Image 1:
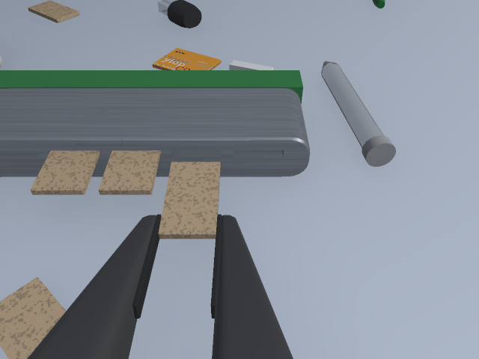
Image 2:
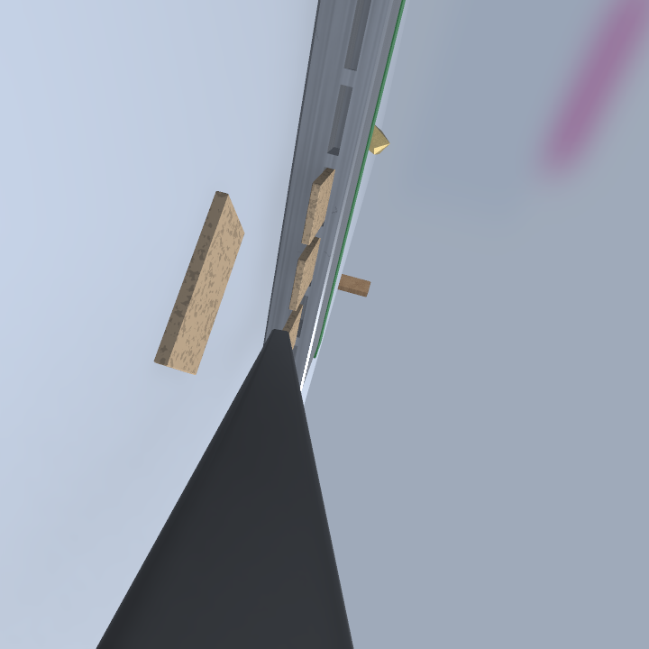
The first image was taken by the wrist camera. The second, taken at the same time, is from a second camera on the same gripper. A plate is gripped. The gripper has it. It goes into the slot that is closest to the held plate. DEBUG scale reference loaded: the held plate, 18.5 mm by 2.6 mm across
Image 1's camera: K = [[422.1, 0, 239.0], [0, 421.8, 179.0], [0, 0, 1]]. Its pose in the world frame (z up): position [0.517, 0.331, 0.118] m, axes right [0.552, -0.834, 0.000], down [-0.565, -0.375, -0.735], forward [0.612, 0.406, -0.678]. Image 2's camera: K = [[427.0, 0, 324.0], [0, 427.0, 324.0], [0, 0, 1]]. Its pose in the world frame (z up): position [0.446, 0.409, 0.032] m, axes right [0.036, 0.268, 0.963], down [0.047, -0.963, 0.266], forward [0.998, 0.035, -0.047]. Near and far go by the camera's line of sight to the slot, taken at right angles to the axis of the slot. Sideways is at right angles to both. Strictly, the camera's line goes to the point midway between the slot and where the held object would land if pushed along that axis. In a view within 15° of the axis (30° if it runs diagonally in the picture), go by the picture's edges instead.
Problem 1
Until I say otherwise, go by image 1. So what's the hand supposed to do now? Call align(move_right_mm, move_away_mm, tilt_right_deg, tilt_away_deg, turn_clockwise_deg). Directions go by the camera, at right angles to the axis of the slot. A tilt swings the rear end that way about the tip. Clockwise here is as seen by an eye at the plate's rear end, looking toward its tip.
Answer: align(0.0, 0.0, 0, 0, 0)
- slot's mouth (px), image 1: (197, 154)
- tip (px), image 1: (196, 164)
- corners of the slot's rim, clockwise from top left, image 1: (171, 150), (222, 150), (222, 157), (172, 158)
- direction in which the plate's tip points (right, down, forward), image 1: [0.00, -0.68, 0.73]
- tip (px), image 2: (295, 324)
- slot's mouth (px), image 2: (299, 316)
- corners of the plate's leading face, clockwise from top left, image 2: (296, 302), (303, 304), (294, 344), (288, 342)
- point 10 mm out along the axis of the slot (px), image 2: (293, 329)
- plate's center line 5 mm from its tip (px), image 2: (292, 330)
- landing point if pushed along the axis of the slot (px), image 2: (299, 316)
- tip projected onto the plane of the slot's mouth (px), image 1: (197, 154)

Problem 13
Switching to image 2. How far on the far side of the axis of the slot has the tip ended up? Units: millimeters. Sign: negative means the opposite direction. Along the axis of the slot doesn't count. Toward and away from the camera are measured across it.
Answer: 0.0
